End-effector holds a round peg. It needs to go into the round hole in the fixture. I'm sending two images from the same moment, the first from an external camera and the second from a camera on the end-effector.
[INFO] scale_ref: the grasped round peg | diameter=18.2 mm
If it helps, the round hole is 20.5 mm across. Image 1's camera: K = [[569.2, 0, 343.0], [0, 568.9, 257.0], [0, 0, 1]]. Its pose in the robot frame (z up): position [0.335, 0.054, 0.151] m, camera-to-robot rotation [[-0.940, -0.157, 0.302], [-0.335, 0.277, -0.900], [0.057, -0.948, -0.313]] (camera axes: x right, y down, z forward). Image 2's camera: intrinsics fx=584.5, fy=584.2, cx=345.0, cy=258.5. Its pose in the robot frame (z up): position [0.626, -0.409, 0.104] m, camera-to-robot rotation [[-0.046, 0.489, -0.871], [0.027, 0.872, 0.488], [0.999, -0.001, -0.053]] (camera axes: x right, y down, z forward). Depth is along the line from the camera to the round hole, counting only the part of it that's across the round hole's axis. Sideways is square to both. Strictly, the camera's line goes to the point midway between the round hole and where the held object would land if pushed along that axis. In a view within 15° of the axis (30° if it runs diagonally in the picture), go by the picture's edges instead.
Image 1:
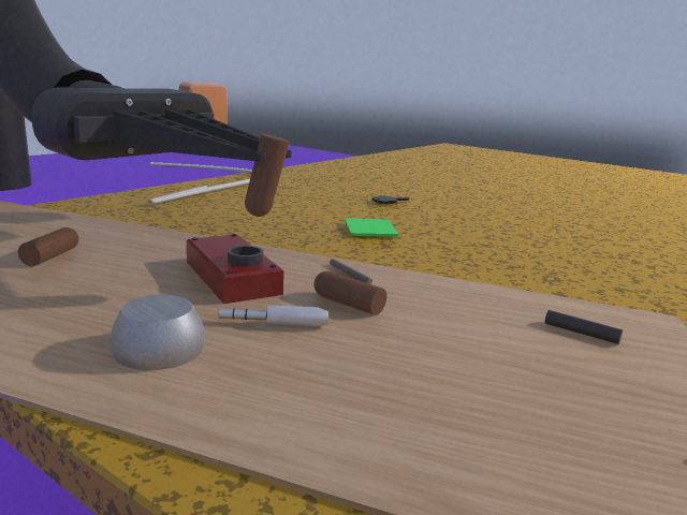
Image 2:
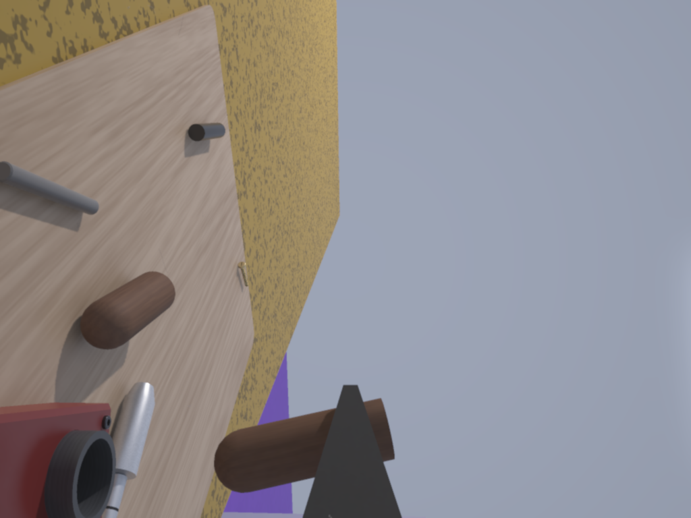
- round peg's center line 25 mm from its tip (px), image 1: (264, 179)
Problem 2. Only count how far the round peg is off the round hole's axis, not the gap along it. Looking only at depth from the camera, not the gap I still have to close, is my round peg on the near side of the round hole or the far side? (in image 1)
It's on the near side.
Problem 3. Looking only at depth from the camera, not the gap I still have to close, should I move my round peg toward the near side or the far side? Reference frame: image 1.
Toward the far side.
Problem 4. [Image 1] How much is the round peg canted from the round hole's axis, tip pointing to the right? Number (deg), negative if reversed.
-13
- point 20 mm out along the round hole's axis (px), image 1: (245, 223)
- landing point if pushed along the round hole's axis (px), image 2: (119, 465)
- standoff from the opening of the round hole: 28.9 mm
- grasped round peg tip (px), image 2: (215, 466)
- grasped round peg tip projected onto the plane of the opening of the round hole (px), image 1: (255, 257)
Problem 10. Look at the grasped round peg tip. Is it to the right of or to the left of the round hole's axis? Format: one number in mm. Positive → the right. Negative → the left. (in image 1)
6.4
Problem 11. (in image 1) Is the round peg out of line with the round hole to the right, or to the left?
right
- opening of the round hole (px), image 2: (95, 477)
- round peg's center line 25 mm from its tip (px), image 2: (298, 448)
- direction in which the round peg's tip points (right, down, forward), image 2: [-0.98, 0.20, -0.06]
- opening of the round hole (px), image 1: (245, 250)
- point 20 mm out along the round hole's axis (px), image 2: (167, 478)
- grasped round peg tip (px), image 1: (255, 215)
